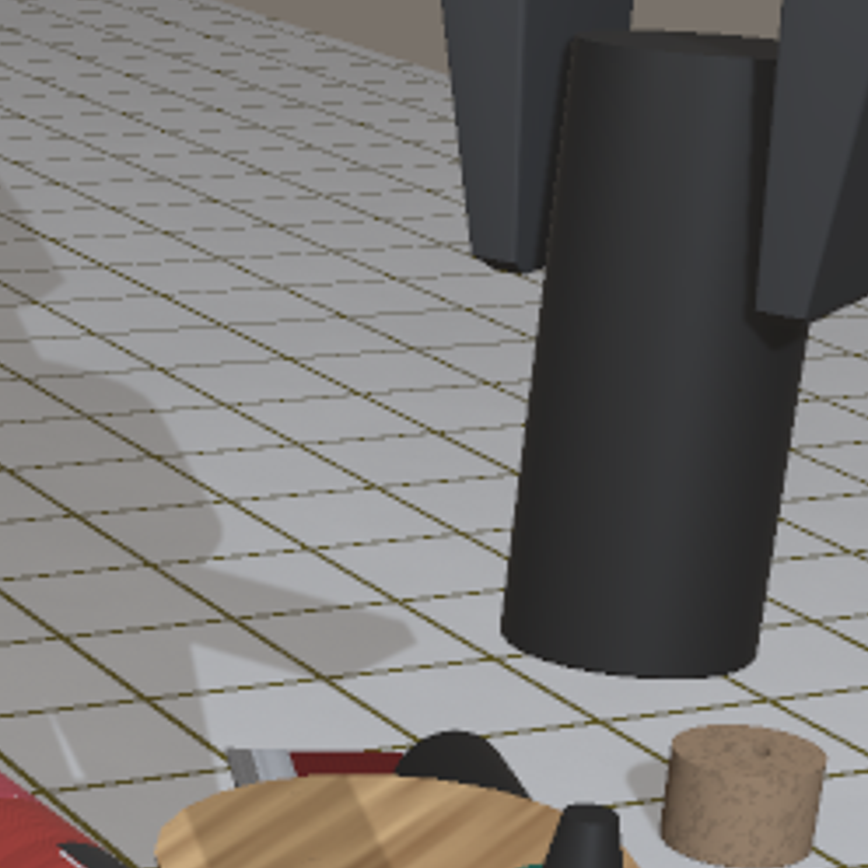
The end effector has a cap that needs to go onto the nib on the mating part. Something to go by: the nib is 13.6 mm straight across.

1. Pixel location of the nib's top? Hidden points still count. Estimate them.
(590, 813)

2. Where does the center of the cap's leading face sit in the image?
(626, 645)

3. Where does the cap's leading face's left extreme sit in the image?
(499, 631)

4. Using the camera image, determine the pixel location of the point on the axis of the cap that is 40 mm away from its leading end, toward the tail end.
(711, 53)

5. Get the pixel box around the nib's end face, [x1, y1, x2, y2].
[562, 803, 618, 823]

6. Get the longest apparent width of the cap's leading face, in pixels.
258 px

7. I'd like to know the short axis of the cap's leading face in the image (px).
63 px

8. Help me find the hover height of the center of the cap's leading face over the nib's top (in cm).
1.22 cm

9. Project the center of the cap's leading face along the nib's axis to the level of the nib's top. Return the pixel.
(605, 805)

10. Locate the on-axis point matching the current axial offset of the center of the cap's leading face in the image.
(611, 652)

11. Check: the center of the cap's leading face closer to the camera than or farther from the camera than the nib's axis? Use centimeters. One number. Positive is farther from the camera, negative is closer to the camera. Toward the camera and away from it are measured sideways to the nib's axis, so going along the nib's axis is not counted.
0.19

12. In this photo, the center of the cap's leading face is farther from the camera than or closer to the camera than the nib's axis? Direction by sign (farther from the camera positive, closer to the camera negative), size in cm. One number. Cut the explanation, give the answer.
0.19

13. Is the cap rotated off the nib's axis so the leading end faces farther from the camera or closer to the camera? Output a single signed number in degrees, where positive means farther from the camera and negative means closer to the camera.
-4

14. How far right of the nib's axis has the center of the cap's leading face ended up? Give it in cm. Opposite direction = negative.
0.10
